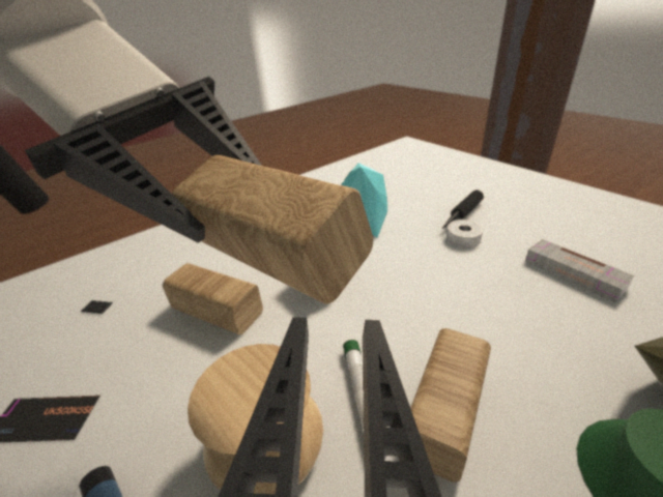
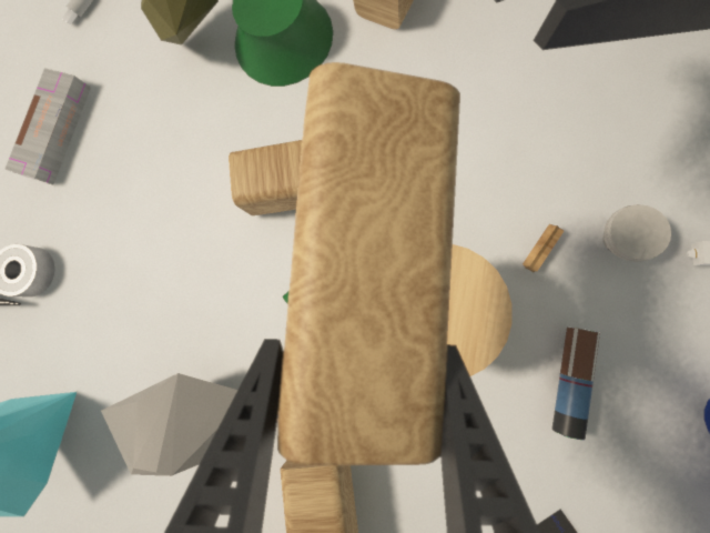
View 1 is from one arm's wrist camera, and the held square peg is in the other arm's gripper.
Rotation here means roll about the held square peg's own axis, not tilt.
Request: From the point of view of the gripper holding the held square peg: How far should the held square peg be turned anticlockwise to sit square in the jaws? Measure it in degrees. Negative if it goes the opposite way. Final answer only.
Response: 11.5

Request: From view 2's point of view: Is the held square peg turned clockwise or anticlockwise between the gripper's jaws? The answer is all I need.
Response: clockwise

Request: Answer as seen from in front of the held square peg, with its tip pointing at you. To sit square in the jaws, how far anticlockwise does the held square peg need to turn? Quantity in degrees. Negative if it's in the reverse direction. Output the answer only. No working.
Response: -11.5

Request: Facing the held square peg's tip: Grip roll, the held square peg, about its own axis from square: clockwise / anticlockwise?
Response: anticlockwise
